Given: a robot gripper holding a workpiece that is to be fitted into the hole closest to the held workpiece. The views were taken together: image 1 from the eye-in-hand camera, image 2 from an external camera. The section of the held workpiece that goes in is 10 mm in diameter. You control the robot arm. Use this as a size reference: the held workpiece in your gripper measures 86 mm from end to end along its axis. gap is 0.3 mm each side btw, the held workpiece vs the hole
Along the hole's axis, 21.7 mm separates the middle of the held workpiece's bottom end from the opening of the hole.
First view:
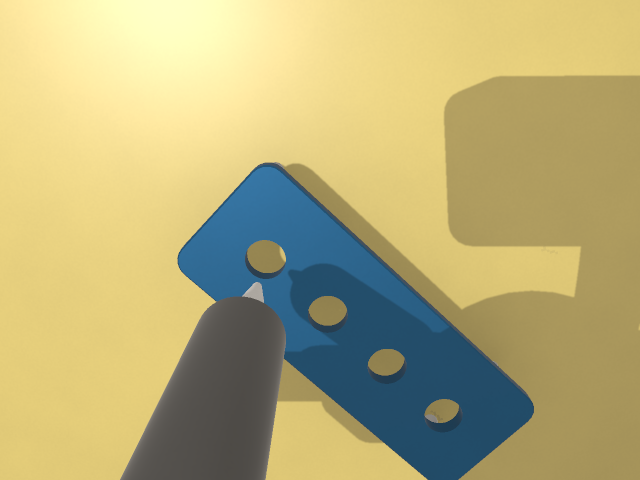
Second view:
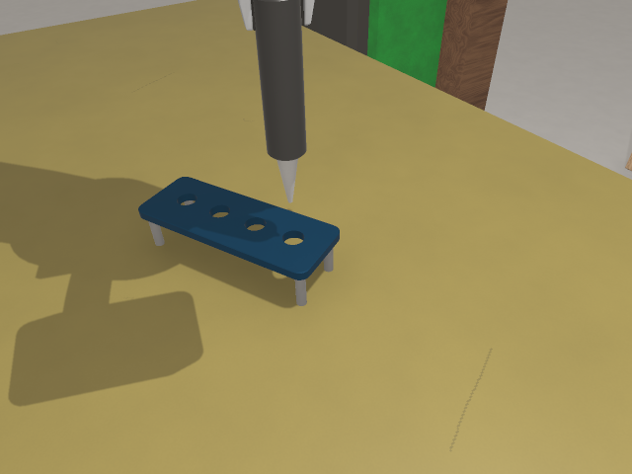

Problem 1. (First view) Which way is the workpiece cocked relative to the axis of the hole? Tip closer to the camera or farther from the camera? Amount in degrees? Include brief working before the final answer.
If it were straight, the workpiece would be seen about 22° from end-on
It's seen about 22° from end-on
Its tail end leans 22 - 22 = 0°
=> 0°
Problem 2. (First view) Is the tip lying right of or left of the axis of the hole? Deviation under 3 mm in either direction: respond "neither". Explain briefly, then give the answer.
Tip at (257, 286), hole at (265, 259)
Gap along the axis ≈ 21.7 mm
Pushed straight in, it lands at (266, 256)
Its miss has a component of 0.2 px right
Scale that way ≈ 3.88 px/mm
Offset = 0.2 / 3.88 = 0.1 mm
=> neither
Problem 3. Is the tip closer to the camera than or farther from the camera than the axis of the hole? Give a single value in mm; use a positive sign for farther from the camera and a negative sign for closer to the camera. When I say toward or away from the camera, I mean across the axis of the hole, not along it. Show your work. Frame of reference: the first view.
The first view: tip at (257, 286), hole at (265, 259)
The second view: tip at (290, 201), hole at (293, 237)
Let g be the gap along the axis, d the offset away from the first view's camera, and s the offset to the right in the first view
s ≈ 0.1 mm
In the first view it looks 6.2 mm out along the axis: 0.33 g + 0.95 d = 6.2
In the second view it looks 16.1 mm out along the axis: 0.77 g + 0.63 d + 0.1 s = 16.1
Solving: g = 21.7 mm, d = -1.0 mm
=> -1.0
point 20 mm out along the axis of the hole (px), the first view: (256, 287)
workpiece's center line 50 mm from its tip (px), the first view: (217, 413)
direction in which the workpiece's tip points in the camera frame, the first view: [0.01, -0.29, 0.96]
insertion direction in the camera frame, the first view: [0.01, -0.28, 0.96]
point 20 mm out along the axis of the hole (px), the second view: (290, 203)
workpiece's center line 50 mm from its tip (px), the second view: (283, 94)
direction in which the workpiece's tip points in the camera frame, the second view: [0.02, 0.77, 0.63]
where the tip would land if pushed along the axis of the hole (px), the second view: (292, 238)
